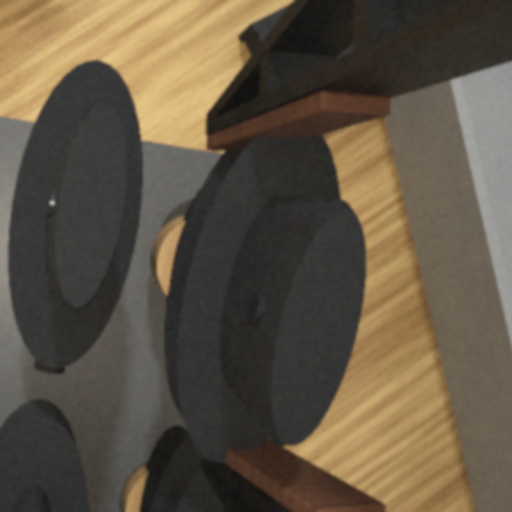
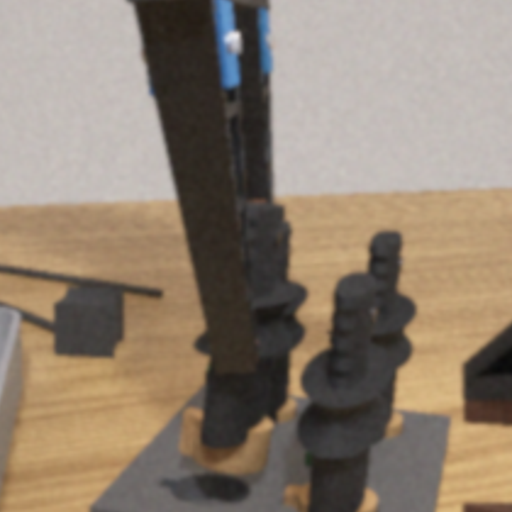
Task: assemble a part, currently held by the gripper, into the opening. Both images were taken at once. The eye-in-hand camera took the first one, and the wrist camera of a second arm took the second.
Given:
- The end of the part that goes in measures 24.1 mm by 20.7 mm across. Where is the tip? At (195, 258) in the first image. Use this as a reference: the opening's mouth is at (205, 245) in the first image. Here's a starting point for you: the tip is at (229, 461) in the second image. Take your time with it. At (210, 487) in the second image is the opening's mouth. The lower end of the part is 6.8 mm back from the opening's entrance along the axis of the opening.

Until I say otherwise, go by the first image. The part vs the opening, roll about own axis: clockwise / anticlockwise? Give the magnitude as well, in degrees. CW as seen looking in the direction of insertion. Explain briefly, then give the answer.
Across its tip, its midline runs from (185, 300) to (204, 216)
Matched to the opening, that would run from (187, 300) to (202, 216)
So it's rolled about 3° clockwise
Answer: 3° clockwise
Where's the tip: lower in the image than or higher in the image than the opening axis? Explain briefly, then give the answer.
Tip at (195, 258), opening at (205, 245)
Gap along the axis ≈ 6.8 mm
Pushed straight in, it lands at (187, 258)
Its miss has a component of 13.6 px toward the bottom of the picture
Scale that way ≈ 4.21 px/mm
Offset = 13.6 / 4.21 = 3.2 mm
Answer: lower
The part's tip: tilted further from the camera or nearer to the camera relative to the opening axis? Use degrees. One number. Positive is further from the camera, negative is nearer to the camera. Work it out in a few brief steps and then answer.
Tip at (195, 258)
50 mm back along its center line: (265, 299)
If it were straight, that would be at (291, 264)
The difference has a component of 24.1 px nearer to the camera
At about 6.65 px/mm, that's 24.1 / 6.65 = 3.6 mm
Its tail end leans asin(3.6 / 50) = 4° that way, so its tip points further from the camera
Answer: 4
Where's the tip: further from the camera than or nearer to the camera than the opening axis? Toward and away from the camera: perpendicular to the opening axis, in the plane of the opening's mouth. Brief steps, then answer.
The first image: tip at (195, 258), opening at (205, 245)
The second image: tip at (229, 461), opening at (210, 487)
Let g be the gap along the axis, d the offset away from the first image's camera, and s the offset downward in the first image
s ≈ 3.2 mm
In the first image it looks -2.4 mm out along the axis: 0.29 g + 0.96 d - 0.04 s = -2.4
In the second image it looks 7.2 mm out along the axis: 0.9 g + 0.06 d + 0.42 s = 7.2
Solving: g = 6.8 mm, d = -4.4 mm
Answer: nearer
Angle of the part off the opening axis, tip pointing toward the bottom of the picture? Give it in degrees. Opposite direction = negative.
-6
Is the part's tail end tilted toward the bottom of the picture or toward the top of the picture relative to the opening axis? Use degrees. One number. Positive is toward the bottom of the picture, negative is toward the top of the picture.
6
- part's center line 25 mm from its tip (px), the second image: (240, 372)
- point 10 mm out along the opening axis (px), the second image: (211, 453)
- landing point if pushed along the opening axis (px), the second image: (228, 483)
